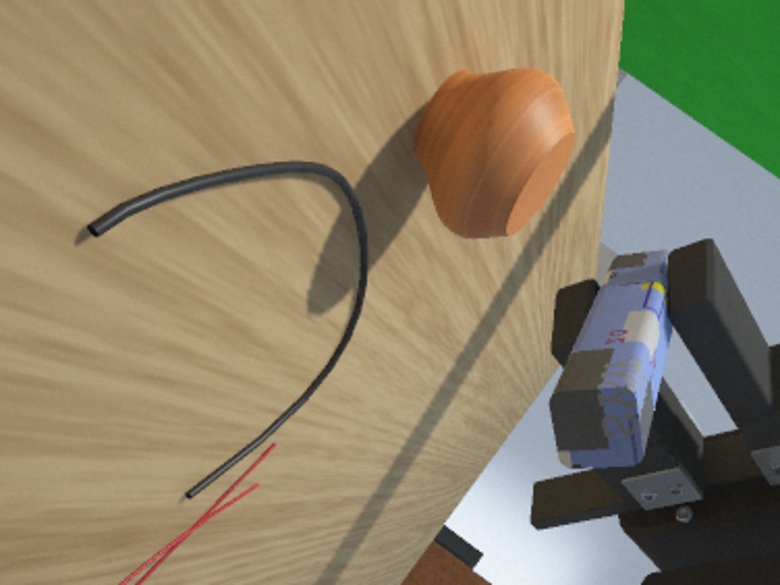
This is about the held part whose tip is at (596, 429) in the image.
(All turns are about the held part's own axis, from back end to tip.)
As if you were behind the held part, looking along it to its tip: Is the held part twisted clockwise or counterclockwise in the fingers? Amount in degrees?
Counterclockwise, 14°

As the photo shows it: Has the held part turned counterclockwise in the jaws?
No
